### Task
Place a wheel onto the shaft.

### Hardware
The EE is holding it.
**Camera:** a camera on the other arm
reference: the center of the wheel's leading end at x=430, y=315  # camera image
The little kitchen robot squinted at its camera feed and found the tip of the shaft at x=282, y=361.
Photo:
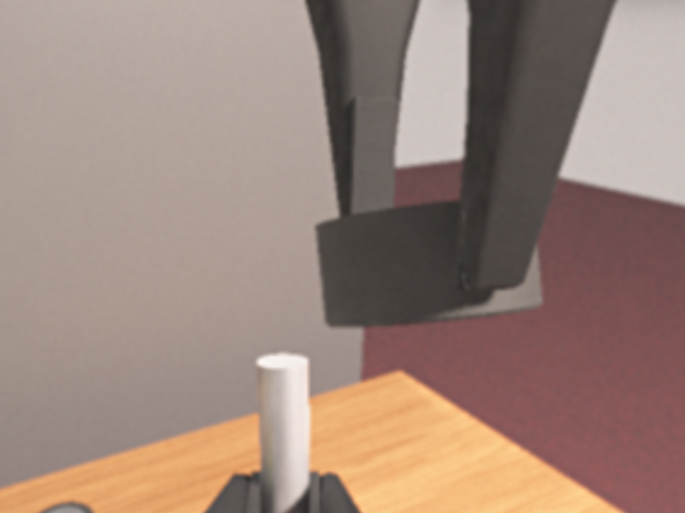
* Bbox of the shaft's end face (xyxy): [257, 354, 307, 368]
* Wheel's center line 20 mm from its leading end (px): x=421, y=220
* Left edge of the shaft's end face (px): x=257, y=361
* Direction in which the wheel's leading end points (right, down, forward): [0.11, 0.99, 0.04]
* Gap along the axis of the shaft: 5.6 mm
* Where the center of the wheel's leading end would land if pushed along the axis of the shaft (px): x=429, y=341
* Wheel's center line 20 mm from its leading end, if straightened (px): x=432, y=220
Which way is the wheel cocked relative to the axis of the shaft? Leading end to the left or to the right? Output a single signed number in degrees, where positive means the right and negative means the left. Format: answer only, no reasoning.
+6.0
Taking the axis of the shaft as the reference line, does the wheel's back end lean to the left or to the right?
Left
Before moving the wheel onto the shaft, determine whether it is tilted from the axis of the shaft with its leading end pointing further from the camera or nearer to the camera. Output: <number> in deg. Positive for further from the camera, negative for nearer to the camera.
-8.9
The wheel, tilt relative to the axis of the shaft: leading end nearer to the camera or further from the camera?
Nearer
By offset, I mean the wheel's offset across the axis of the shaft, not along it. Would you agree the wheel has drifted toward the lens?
No
